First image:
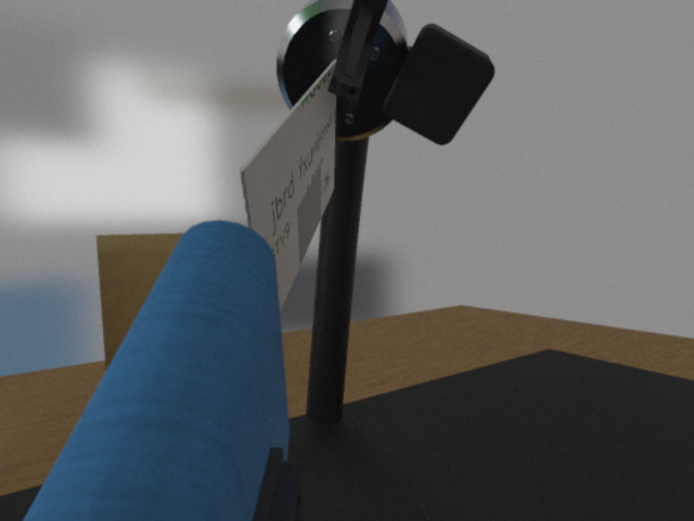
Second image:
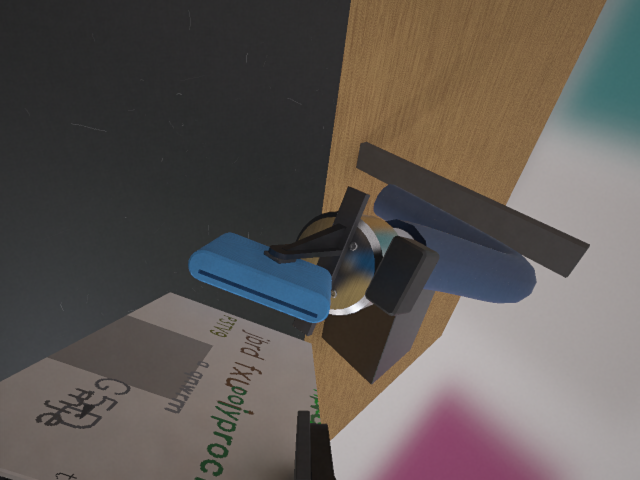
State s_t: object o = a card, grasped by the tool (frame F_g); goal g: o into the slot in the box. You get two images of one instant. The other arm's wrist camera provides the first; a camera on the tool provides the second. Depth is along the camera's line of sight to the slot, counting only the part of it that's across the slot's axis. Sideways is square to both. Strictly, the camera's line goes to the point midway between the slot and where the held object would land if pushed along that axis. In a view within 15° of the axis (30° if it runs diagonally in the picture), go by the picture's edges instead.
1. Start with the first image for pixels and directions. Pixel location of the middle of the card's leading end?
[256, 271]
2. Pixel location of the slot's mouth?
[233, 356]
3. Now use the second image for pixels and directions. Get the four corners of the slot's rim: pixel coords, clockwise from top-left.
[200, 269], [317, 314], [315, 317], [198, 273]
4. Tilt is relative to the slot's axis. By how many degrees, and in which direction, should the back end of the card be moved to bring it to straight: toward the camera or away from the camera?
12°, away from the camera
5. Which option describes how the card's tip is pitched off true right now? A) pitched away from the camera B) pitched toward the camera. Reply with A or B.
A
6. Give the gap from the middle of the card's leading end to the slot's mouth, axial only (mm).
25.5 mm
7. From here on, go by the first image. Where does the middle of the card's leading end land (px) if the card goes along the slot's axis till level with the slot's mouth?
[233, 358]
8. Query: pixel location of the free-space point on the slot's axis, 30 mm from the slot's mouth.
[259, 258]
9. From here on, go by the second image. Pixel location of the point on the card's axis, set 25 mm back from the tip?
[228, 342]
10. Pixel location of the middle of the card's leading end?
[241, 319]
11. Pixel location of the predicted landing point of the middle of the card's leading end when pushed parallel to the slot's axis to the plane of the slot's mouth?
[257, 293]
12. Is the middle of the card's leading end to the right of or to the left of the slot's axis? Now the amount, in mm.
Left, 0.3 mm
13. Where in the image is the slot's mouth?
[258, 293]
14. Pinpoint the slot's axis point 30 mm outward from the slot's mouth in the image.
[239, 325]
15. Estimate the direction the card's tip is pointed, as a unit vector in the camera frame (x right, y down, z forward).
[-0.06, -0.04, 1.00]
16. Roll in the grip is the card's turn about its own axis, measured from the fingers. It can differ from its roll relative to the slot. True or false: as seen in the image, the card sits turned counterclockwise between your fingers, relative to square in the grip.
False
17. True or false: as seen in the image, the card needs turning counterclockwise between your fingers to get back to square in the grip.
True
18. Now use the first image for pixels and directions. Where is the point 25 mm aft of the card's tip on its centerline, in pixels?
[288, 214]
